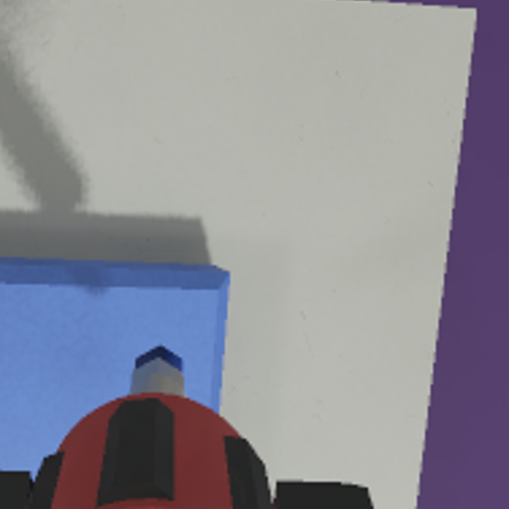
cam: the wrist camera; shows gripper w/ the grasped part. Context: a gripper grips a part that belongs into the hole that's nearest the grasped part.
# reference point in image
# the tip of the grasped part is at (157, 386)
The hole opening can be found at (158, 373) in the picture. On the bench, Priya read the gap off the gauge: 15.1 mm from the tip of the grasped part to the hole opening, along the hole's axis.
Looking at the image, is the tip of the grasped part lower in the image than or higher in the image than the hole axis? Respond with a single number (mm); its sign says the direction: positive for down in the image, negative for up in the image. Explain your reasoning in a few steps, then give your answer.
Tip at (157, 386), hole at (158, 373)
Gap along the axis ≈ 15.1 mm
Pushed straight in, it lands at (124, 362)
Its miss has a component of 12.7 px up in the image
Scale that way ≈ 8.34 px/mm
Offset = 12.7 / 8.34 = 1.5 mm
Answer: -1.5

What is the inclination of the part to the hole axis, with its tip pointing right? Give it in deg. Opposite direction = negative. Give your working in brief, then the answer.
Tip at (157, 386)
50 mm back along its center line: (152, 504)
If it were straight, that would be at (310, 495)
The difference has a component of 151.2 px left
At about 11.35 px/mm, that's 151.2 / 11.35 = 13.3 mm
Its back end leans asin(13.3 / 50) = 15° that way, so its tip points right
Answer: 15

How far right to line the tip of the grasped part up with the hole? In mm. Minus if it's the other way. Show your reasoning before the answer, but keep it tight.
Tip at (157, 386), hole at (158, 373)
Gap along the axis ≈ 15.1 mm
Pushed straight in, it lands at (124, 362)
Its miss has a component of 34.0 px left
Scale that way ≈ 8.06 px/mm
Offset = 34.0 / 8.06 = 4.2 mm
Answer: 4.2
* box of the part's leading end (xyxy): [131, 358, 183, 413]
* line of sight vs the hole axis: 18 degrees
